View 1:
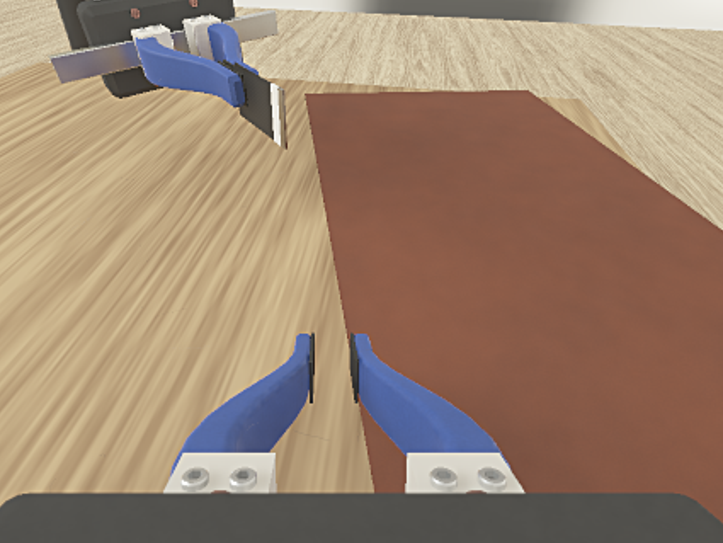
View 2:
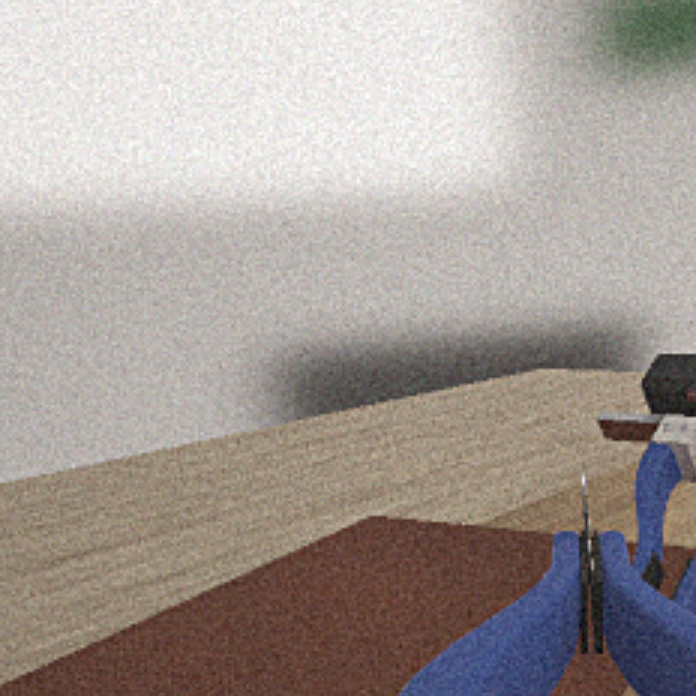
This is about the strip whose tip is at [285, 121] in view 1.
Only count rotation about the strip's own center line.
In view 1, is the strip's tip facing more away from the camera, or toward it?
toward
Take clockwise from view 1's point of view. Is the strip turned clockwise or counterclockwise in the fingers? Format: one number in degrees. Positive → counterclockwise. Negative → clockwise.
-5
